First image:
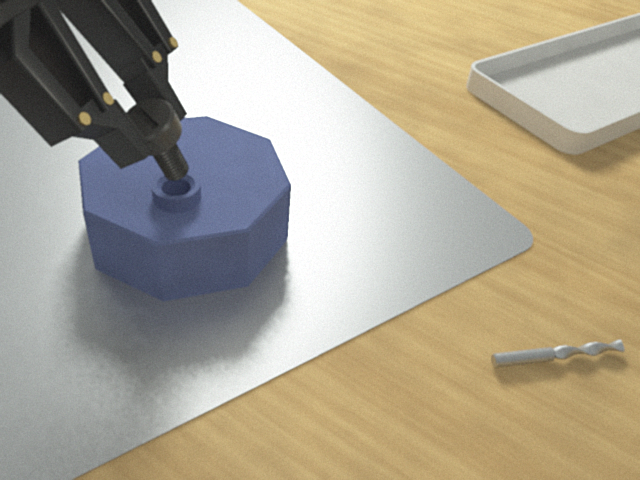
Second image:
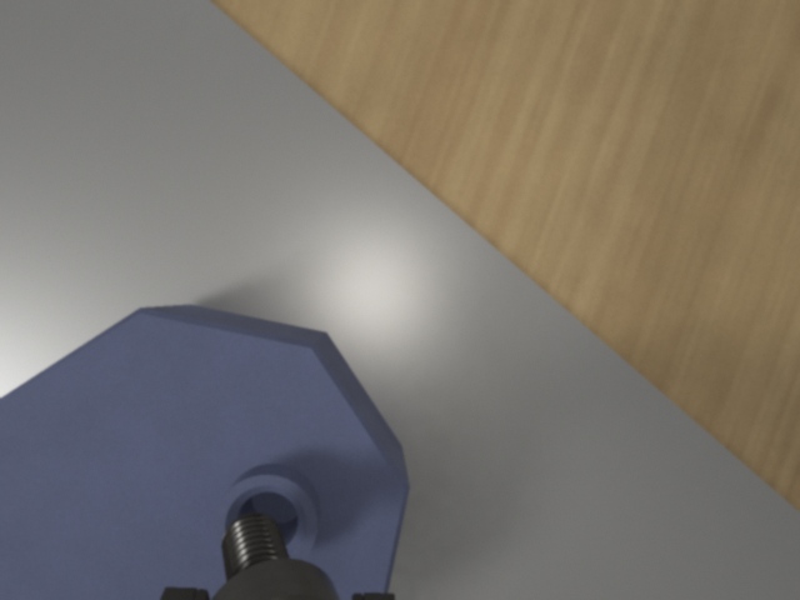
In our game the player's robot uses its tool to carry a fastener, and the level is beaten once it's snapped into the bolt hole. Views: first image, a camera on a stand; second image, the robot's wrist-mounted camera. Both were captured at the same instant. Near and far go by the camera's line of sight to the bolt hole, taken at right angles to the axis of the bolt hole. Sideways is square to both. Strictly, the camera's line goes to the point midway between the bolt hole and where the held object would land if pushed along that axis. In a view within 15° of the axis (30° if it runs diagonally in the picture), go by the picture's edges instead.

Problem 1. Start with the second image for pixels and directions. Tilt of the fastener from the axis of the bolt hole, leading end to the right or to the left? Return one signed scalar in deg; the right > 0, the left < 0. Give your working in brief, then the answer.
Leading end at (251, 538)
10 mm back along its center line: (258, 567)
If it were straight, that would be at (239, 561)
The difference has a component of 19.3 px to the right
At about 5.35 px/mm, that's 19.3 / 5.35 = 3.6 mm
Its tail end leans asin(3.6 / 10) = 21° that way, so its leading end points to the left
Answer: -21

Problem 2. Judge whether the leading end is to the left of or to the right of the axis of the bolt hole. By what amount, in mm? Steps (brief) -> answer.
Leading end at (251, 538), bolt hole at (265, 525)
Gap along the axis ≈ 6.1 mm
Pushed straight in, it lands at (257, 525)
Its miss has a component of 8.0 px to the left
Scale that way ≈ 4.67 px/mm
Offset = 8.0 / 4.67 = 1.7 mm
Answer: Left, 1.7 mm
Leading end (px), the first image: (176, 170)
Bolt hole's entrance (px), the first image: (175, 184)
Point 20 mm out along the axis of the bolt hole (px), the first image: (172, 147)
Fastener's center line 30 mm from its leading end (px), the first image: (151, 126)
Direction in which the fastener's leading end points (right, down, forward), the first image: [0.16, 0.51, 0.84]
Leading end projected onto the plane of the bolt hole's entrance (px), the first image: (177, 181)

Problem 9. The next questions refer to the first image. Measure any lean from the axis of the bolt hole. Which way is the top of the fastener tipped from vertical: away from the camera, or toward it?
toward
